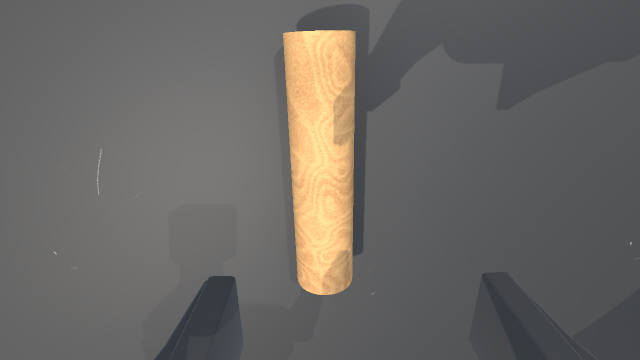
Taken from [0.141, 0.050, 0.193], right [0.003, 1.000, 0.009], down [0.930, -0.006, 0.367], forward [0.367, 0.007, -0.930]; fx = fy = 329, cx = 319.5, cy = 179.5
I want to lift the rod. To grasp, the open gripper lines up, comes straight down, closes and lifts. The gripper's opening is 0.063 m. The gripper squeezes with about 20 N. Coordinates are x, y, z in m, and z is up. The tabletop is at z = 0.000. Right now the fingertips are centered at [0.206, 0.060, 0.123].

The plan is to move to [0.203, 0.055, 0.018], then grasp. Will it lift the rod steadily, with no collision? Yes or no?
Yes

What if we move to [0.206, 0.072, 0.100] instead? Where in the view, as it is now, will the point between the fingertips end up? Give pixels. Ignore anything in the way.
[384, 261]

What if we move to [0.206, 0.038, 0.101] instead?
[282, 261]

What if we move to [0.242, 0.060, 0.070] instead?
[341, 288]

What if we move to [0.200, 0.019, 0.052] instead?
[251, 188]
